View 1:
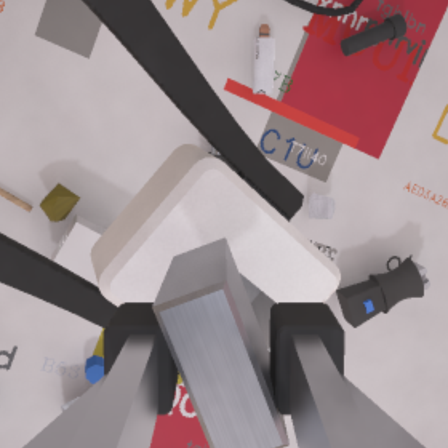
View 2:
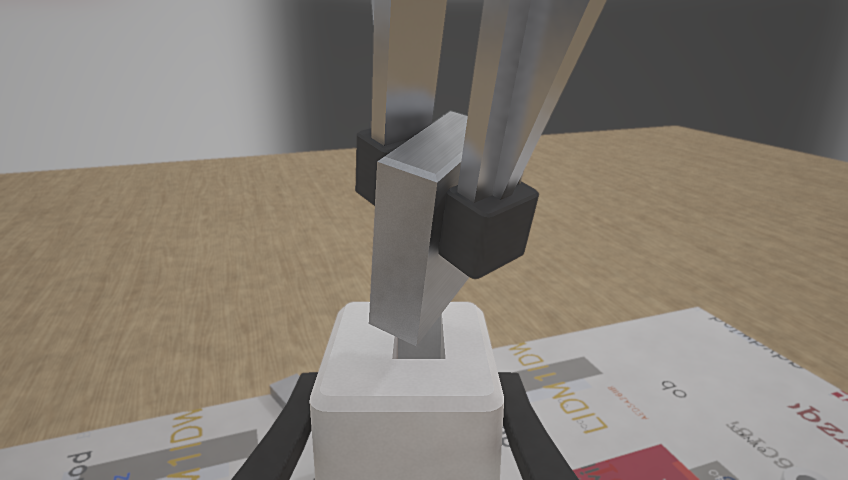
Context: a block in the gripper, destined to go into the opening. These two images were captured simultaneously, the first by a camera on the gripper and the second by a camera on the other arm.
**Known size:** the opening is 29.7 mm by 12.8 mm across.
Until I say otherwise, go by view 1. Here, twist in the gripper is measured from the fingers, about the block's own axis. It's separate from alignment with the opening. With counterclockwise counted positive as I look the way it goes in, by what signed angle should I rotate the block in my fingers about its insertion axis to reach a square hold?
-21°

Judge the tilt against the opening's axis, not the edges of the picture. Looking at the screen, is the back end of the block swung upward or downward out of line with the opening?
upward

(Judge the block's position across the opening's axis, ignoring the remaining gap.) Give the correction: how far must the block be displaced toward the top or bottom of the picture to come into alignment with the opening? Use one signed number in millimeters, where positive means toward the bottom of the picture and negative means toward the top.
+6.5 mm

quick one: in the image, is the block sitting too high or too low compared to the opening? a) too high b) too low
a

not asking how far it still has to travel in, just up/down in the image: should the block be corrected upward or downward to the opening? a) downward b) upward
a

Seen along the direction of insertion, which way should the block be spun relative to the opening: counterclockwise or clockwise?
It should be spun counterclockwise.

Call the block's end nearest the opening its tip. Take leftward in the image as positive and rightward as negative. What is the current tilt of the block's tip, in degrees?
-16°

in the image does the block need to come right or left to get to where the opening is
right

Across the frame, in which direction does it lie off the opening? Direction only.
left

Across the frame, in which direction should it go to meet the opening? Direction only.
right
